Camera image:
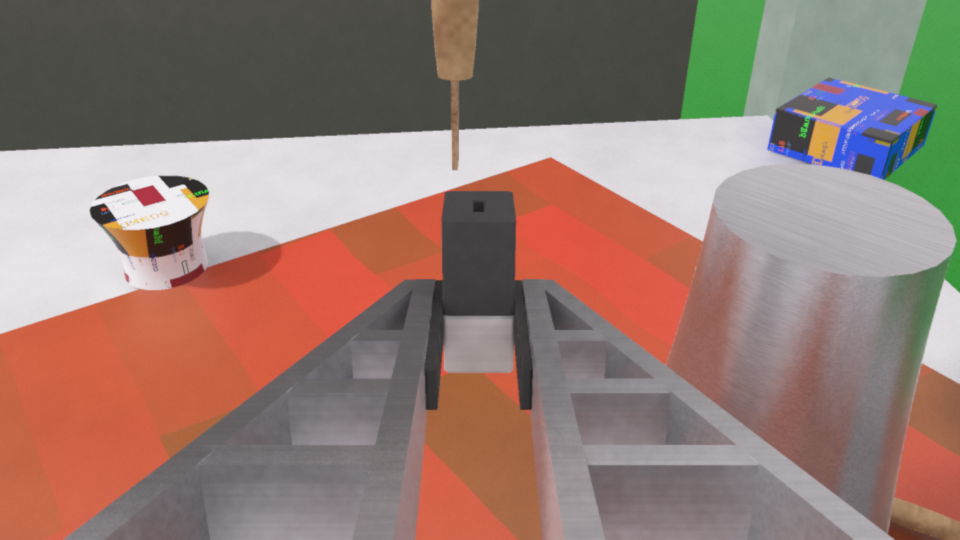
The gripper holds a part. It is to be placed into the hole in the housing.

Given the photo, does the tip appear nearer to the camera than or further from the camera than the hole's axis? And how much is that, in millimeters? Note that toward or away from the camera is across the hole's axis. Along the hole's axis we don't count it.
3.6 mm further

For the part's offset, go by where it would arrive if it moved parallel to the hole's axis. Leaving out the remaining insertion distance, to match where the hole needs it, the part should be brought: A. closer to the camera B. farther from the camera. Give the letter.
A

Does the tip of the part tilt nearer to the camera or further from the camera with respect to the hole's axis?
further

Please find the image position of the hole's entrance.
(478, 205)

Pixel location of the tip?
(455, 165)

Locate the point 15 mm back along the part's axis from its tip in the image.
(455, 62)

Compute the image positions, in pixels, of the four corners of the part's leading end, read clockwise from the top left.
(452, 159), (458, 159), (458, 171), (451, 170)

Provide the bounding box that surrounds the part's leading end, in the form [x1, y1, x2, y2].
[451, 159, 458, 171]

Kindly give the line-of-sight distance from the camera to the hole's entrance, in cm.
11.7 cm

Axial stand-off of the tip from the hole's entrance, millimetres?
5.0 mm

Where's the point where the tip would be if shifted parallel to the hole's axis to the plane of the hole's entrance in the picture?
(455, 198)

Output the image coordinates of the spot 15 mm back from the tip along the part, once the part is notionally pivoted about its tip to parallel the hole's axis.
(454, 60)

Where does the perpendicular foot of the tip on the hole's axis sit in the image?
(478, 172)

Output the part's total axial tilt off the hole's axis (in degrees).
5.6
